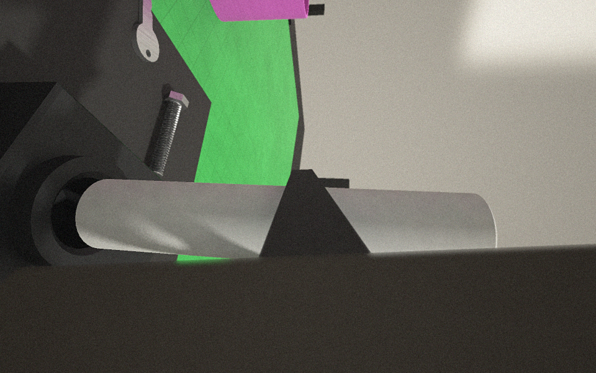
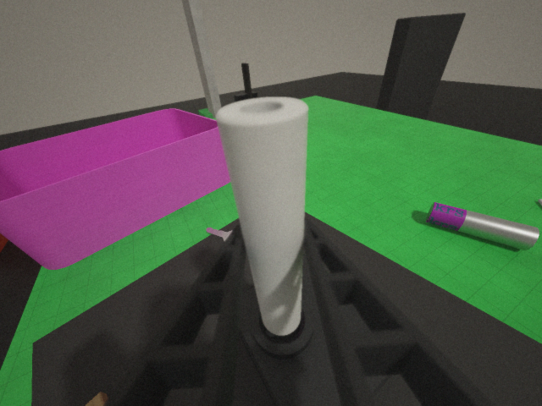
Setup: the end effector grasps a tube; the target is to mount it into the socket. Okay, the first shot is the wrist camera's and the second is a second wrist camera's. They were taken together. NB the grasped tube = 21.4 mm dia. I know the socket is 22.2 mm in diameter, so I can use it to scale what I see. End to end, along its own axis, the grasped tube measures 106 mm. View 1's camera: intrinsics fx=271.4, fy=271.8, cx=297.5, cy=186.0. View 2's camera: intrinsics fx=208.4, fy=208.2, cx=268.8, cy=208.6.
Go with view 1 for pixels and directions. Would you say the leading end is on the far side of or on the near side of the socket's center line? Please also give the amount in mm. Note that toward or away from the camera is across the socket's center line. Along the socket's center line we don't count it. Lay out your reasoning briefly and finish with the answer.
View 1: leading end at (107, 213), socket at (93, 212)
View 2: leading end at (281, 314), socket at (281, 318)
Let g be the gap along the axis, d the offset away from view 1's camera, and s the offset downward in view 1
s ≈ -0.2 mm
In view 1 it looks 3.6 mm out along the axis: 0.72 g + 0.7 d = 3.6
In view 2 it looks -0.2 mm across the axis (right is positive): 0.63 d + 0.78 s = -0.2
Solving: g = 5.1 mm, d = -0.1 mm
Answer: 0.1 mm to the near side
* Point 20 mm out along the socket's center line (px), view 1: (151, 216)
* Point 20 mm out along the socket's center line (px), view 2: (280, 300)
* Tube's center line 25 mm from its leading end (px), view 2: (278, 290)
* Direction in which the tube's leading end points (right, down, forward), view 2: [0.08, 0.77, 0.63]
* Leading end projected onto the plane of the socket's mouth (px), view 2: (281, 318)
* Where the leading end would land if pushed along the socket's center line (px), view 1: (92, 212)
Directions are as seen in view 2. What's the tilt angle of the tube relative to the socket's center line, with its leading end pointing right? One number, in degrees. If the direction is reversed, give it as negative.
0
